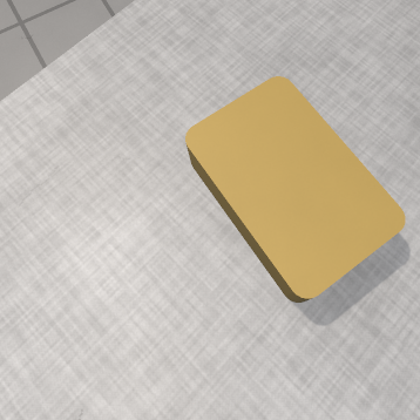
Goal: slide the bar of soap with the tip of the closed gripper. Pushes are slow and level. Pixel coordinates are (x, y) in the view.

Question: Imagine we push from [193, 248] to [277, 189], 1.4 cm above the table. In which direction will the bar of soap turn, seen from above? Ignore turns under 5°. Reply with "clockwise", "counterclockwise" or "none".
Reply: none
